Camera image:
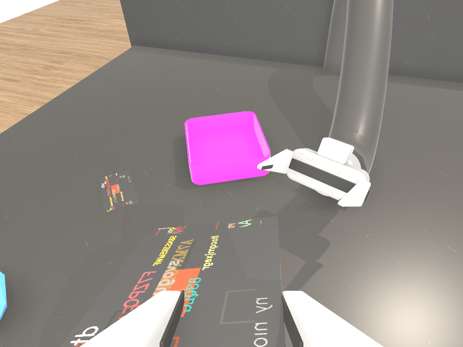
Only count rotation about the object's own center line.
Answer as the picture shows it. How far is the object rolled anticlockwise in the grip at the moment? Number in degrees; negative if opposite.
9
